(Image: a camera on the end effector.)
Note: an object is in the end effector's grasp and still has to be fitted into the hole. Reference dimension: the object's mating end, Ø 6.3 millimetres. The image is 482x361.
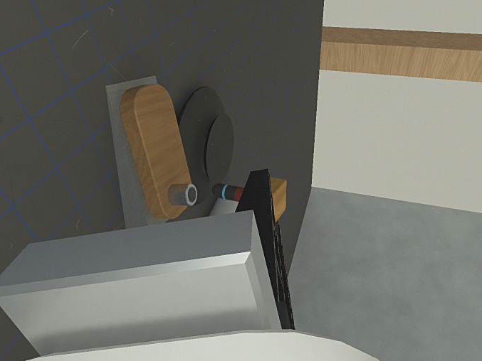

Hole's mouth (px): (192, 194)
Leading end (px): (212, 189)
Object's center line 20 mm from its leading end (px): (255, 197)
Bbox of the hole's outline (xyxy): [187, 186, 196, 202]
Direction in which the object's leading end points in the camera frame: [-0.93, -0.16, 0.34]
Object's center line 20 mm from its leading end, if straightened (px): (256, 188)
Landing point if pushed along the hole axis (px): (194, 189)
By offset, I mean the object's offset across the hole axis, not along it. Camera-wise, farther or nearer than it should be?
Farther
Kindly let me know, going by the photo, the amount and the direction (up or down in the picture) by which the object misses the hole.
Up, 2.1 mm
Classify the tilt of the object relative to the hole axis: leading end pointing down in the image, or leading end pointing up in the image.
Up
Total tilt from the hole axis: 11 degrees
